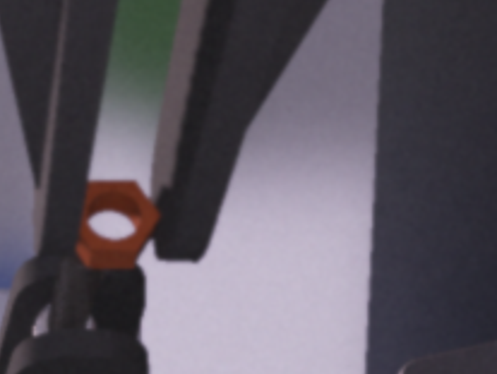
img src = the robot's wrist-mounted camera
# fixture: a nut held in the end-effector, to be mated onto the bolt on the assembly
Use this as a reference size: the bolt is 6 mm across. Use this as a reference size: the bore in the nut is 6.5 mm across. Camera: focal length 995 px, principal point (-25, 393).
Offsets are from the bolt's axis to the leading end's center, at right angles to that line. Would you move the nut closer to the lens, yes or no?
Yes
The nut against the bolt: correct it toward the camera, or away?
toward the camera
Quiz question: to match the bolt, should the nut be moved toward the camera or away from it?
Toward it
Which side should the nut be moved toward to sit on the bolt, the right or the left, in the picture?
left
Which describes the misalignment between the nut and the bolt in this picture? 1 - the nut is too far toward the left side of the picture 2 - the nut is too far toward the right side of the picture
2
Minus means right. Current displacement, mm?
-2.3 mm
